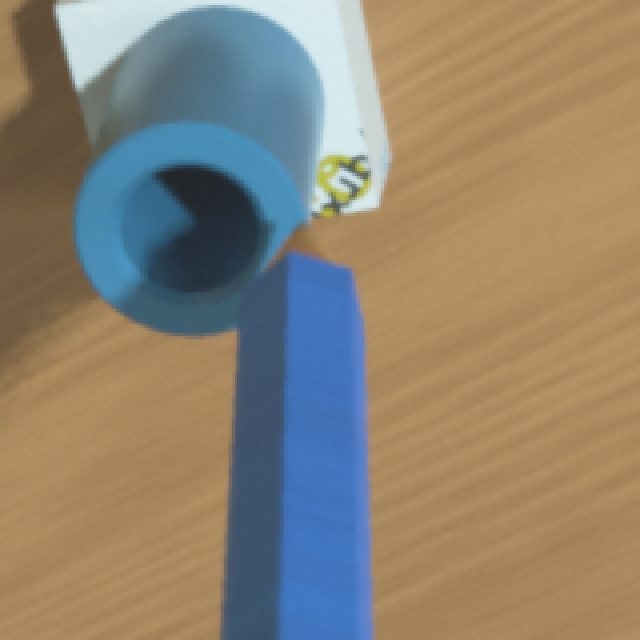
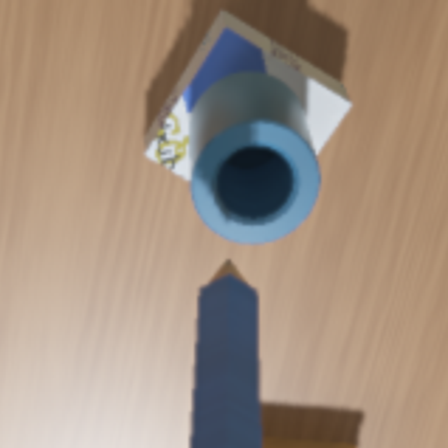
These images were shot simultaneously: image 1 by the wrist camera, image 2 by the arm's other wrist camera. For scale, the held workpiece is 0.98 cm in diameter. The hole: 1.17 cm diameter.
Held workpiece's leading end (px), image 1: (303, 227)
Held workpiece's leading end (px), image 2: (228, 262)
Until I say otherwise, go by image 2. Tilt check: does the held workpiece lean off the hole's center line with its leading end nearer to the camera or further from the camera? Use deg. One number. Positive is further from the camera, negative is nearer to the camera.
-2
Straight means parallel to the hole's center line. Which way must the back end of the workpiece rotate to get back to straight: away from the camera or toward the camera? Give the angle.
Toward the camera, 2°
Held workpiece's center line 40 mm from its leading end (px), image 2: (225, 395)
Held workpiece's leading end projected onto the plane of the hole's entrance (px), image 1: (308, 193)
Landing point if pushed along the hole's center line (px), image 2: (226, 245)
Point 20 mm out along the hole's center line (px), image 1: (162, 345)
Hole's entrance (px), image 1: (188, 234)
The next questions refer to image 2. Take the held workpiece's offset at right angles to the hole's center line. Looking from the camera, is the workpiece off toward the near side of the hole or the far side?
Far side
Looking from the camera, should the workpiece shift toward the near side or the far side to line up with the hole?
Near side
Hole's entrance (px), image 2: (255, 184)
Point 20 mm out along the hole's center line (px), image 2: (263, 233)
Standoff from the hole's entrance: 0.7 cm
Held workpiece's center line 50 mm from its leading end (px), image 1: (298, 564)
